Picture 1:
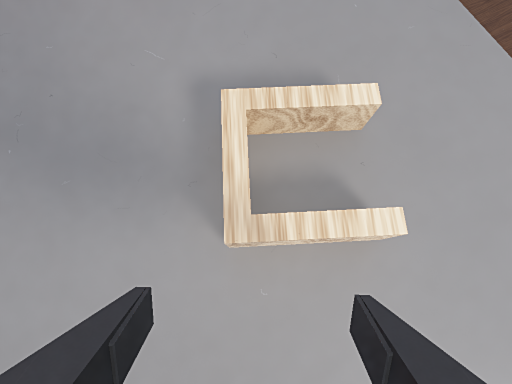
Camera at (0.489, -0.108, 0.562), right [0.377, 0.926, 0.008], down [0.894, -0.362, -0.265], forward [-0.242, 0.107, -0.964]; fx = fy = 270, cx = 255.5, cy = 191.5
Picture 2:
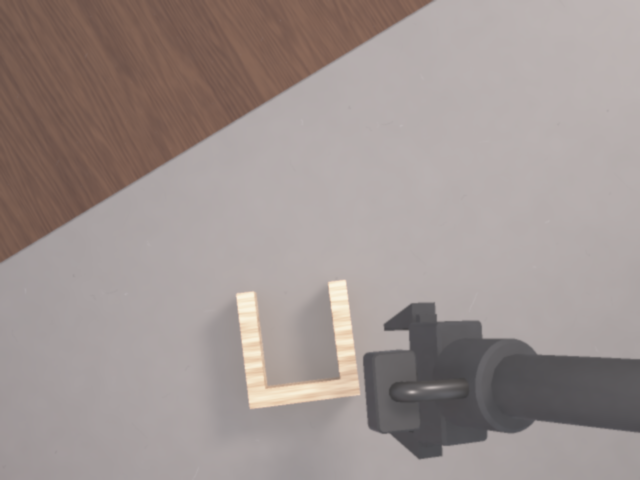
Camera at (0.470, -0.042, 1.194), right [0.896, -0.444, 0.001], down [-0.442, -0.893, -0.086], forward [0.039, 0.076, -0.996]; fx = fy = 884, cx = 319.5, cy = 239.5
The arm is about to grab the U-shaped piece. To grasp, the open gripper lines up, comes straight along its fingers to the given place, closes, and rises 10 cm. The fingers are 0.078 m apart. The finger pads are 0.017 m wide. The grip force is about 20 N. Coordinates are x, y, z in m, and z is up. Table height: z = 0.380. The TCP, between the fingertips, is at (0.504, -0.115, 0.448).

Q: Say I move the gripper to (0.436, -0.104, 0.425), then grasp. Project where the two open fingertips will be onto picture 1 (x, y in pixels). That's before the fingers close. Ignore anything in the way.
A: (152, 166) and (297, 171)

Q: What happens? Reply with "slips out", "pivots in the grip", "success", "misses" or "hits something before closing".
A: misses

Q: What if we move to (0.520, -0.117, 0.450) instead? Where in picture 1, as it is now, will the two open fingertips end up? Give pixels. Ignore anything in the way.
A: (159, 352) and (370, 359)

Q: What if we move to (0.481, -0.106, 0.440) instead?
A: (165, 243) and (340, 250)

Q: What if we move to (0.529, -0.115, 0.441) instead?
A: (177, 365) and (374, 373)

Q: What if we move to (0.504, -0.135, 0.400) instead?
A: (148, 308) and (289, 313)

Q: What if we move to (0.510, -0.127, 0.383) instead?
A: (175, 309) and (302, 313)

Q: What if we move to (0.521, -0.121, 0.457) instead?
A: (142, 368) and (371, 376)

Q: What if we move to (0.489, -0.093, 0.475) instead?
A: (175, 244) and (422, 253)

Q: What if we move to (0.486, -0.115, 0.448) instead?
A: (141, 263) and (332, 269)
